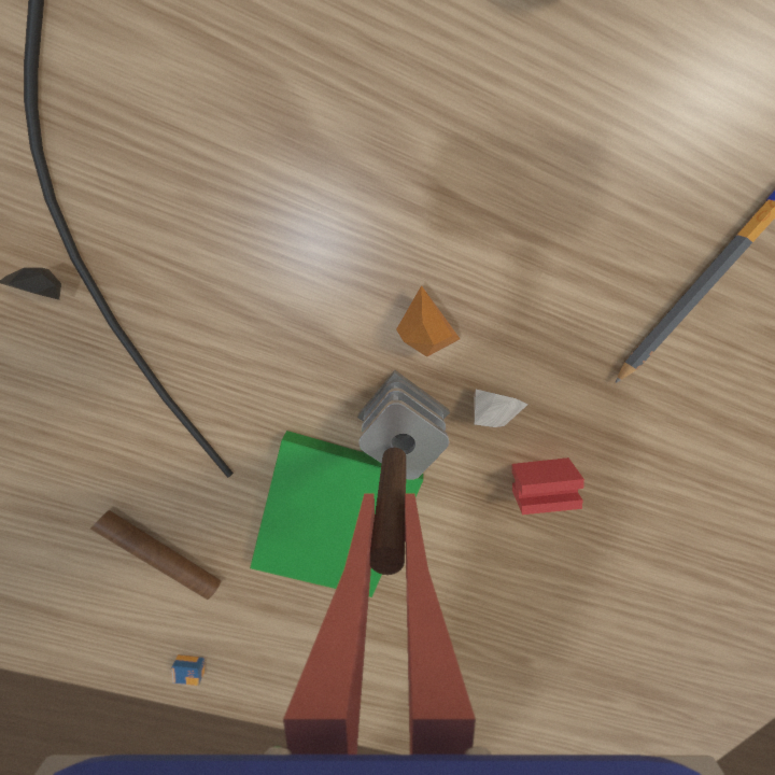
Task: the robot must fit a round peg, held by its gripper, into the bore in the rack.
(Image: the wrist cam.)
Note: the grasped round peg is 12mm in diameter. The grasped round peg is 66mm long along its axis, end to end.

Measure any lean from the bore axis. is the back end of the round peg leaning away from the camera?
no
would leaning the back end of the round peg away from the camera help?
yes
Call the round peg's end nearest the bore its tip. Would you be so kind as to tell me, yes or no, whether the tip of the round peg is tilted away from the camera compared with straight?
Yes
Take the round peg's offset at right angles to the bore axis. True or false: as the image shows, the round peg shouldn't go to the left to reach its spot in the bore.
True
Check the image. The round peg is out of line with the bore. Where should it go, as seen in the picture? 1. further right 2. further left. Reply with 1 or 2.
1
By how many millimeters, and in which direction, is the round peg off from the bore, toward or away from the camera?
4.6 mm away from the camera
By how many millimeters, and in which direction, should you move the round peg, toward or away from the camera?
4.6 mm toward the camera
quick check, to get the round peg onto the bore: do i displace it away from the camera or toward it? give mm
toward the camera, 4.6 mm
